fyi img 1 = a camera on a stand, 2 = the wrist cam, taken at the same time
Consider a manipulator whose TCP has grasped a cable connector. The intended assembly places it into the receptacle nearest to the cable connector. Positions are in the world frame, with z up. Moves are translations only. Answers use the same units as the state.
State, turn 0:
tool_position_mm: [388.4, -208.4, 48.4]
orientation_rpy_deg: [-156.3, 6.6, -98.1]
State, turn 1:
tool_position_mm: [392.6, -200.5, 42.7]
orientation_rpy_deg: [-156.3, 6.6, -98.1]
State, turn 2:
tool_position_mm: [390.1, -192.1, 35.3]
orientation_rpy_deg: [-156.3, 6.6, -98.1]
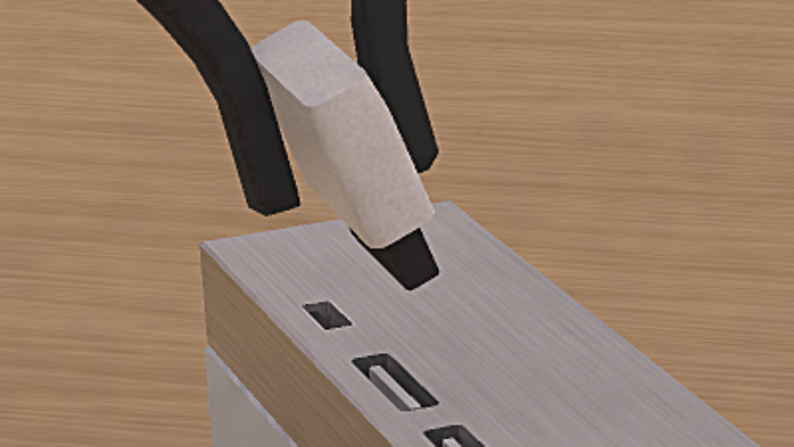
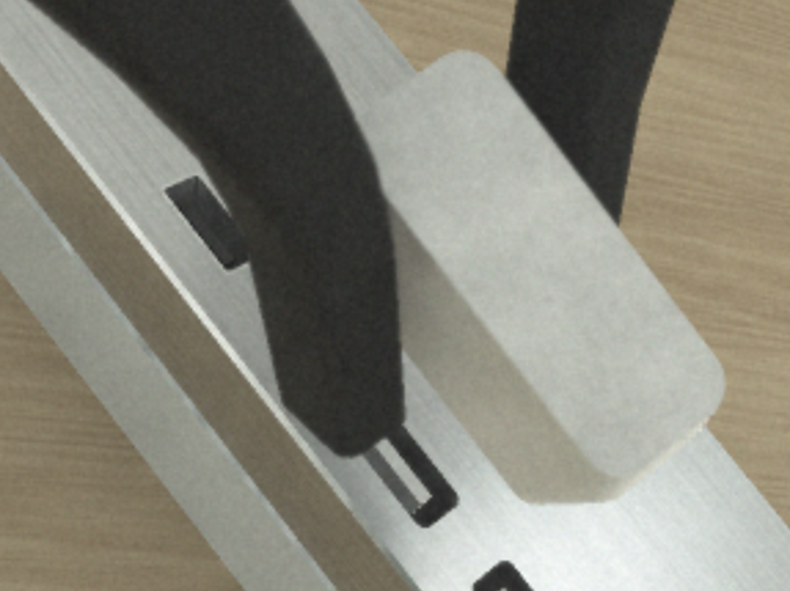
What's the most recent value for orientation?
[-156.3, 6.6, -98.1]
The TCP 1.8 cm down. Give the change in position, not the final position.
[0.0, 0.0, -18.0]
